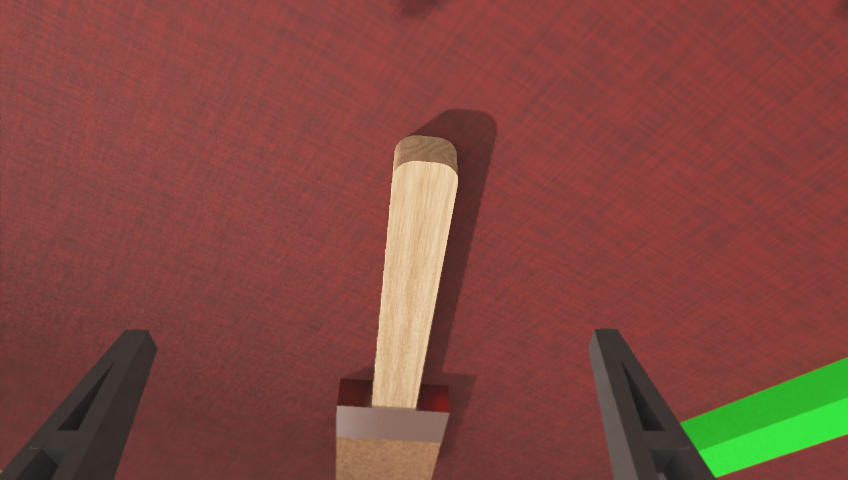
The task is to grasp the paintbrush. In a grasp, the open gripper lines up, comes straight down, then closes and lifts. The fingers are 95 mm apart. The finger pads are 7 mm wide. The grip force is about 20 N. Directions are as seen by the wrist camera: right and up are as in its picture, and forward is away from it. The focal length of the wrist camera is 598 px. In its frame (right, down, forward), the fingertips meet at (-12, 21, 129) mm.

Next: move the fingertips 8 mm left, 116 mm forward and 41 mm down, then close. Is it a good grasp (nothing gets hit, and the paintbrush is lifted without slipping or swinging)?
Yes.

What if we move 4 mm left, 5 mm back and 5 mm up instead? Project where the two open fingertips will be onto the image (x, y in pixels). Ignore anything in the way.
(124, 319) and (579, 318)

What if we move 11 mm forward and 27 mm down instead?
(174, 444) and (577, 444)

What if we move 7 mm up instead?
(152, 306) and (591, 304)

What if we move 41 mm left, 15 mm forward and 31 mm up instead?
(12, 202) and (404, 200)

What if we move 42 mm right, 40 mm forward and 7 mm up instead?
(364, 290) and (701, 289)

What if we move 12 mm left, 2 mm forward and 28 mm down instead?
(104, 463) and (535, 463)
